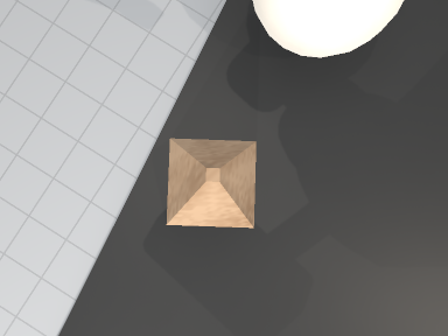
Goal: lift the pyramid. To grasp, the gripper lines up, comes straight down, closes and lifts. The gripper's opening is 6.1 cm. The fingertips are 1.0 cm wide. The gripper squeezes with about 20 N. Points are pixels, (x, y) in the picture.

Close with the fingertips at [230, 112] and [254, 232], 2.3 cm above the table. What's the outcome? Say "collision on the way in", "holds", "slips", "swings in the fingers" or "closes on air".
slips
